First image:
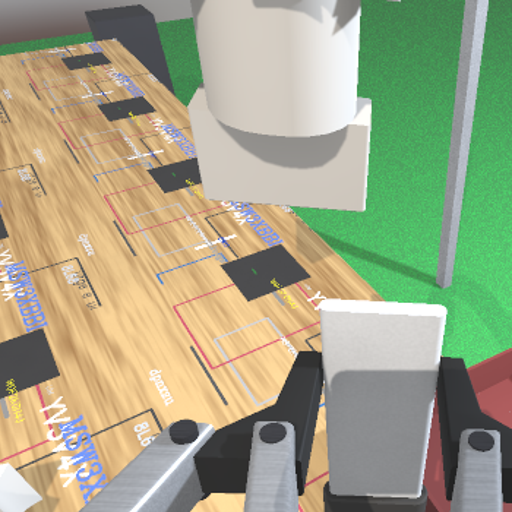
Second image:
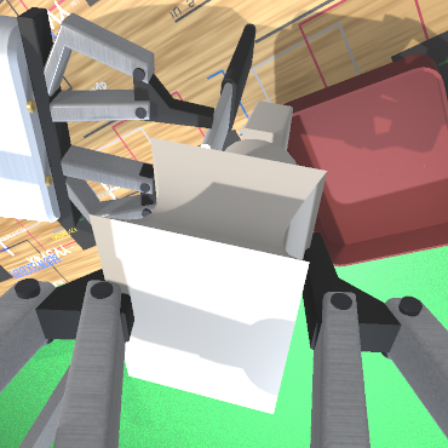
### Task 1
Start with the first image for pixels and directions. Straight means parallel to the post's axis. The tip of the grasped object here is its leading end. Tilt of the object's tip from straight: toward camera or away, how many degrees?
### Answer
Away, 7°
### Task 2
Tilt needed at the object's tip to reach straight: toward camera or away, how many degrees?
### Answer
Toward, 7°
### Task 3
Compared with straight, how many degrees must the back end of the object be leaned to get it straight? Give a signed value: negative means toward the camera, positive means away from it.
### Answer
+7°
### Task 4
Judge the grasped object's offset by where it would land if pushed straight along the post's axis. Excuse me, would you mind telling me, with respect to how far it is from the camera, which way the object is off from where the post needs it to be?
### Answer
Too far from the camera
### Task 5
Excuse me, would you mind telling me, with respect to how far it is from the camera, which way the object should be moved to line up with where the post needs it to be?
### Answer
Nearer the camera
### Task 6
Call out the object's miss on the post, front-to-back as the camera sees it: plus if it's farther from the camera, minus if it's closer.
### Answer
+27.2 mm
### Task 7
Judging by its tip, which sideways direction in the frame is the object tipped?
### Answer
Left
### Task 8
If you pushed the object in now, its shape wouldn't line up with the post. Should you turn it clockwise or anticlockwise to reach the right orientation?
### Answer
Turn it clockwise.
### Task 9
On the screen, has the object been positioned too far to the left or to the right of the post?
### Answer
It has been positioned too far to the left.
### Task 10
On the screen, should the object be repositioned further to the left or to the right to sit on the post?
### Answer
It should be repositioned further to the right.
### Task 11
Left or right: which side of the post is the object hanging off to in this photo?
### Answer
left
